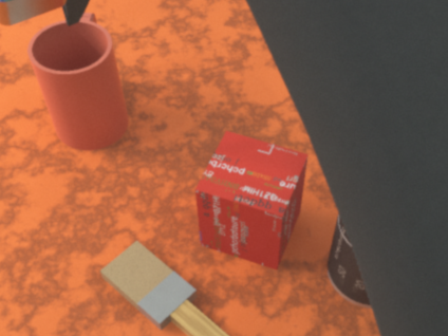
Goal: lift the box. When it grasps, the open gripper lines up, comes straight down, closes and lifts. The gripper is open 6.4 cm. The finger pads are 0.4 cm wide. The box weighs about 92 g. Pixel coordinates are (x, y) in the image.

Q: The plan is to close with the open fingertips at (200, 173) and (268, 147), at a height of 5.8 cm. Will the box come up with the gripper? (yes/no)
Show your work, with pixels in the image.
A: Way in: clear.
The fingers overlap it by 2.3 cm from their tips.
They meet a corner or a slope.
That's too steep for friction to hold.
Answer: no
